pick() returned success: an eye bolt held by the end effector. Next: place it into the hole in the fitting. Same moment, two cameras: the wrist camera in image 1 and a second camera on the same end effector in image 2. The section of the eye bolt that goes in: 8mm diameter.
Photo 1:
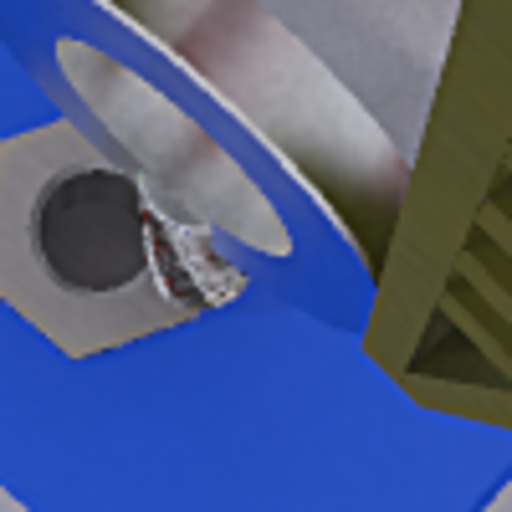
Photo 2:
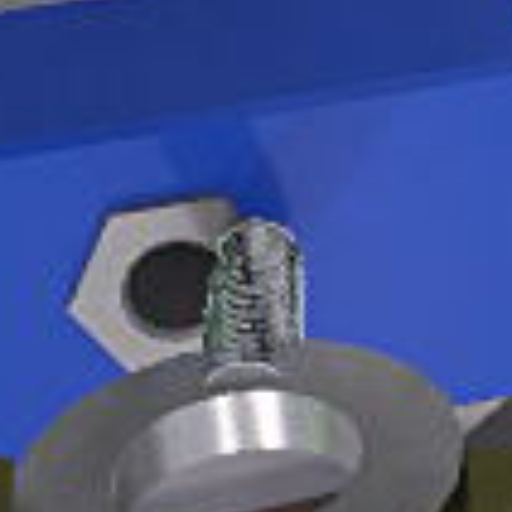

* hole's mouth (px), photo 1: (98, 229)
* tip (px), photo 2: (258, 258)
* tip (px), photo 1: (201, 259)
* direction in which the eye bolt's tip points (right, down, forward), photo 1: [0.07, 0.05, 1.00]
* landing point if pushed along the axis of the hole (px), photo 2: (255, 246)
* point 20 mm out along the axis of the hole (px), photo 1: (103, 186)
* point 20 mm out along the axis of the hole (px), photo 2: (193, 424)
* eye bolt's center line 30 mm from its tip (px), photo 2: (243, 461)

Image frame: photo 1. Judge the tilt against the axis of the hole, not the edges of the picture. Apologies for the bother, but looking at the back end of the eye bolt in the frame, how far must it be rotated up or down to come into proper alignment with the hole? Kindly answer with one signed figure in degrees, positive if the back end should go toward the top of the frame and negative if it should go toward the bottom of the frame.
-7°

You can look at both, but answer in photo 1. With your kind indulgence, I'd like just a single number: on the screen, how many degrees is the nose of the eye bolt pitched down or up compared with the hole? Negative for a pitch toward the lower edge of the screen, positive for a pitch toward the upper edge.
-7°

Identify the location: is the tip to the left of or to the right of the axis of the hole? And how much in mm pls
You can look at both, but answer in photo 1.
right, 7.5 mm

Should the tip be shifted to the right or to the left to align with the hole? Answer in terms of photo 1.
left
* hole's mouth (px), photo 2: (179, 291)

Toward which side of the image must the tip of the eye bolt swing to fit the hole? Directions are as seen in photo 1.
Left

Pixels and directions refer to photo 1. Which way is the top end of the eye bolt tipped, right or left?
It's tipped left.
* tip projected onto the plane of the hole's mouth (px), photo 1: (199, 262)
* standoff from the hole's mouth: 2.0 mm

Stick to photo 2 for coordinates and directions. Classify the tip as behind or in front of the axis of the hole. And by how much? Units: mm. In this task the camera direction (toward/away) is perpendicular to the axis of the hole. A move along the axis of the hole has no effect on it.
in front, 3.1 mm

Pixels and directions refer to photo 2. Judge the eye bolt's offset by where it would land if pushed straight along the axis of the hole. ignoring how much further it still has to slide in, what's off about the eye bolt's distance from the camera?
it's too close

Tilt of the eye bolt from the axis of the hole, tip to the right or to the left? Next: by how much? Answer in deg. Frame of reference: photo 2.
right, 7 degrees
